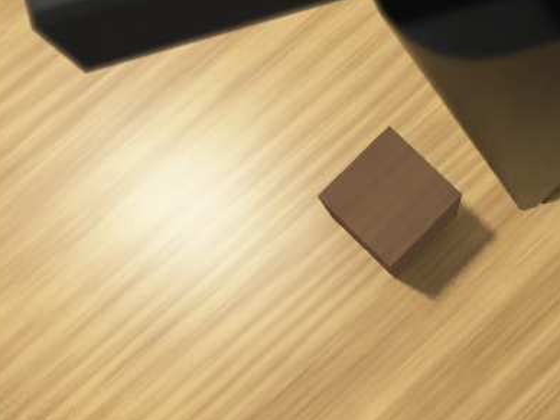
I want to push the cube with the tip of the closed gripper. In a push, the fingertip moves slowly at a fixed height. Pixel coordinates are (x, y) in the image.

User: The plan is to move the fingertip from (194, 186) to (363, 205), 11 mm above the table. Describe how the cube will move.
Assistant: It slides, and turns counterclockwise by about 10° (seen from above).
